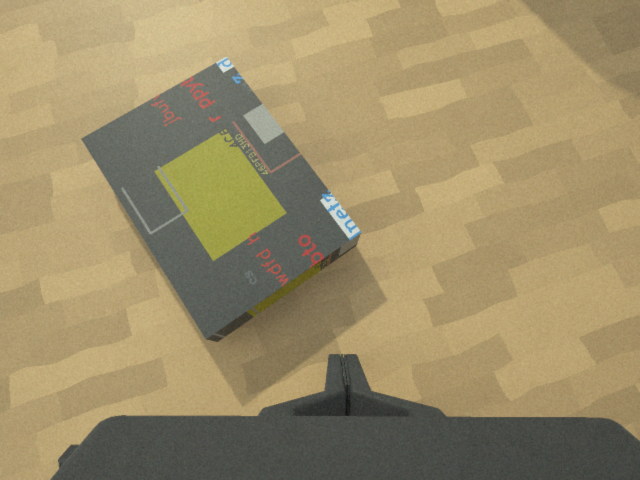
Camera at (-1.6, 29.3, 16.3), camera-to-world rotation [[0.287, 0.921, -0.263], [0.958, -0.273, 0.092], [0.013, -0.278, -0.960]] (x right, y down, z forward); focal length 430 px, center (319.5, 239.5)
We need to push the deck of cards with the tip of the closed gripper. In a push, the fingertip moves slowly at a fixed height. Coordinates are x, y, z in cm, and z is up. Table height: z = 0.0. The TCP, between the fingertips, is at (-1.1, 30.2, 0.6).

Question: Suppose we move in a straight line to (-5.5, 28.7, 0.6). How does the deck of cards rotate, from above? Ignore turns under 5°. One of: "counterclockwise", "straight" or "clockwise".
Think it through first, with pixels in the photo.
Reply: The push goes from (342, 370) to (268, 266).
In the photo, it goes mostly up.
The center of mass is at (222, 193).
The push's line passes through the center of mass.
Pushing up, through the center of mass, slides it with almost no turn.
Answer: straight
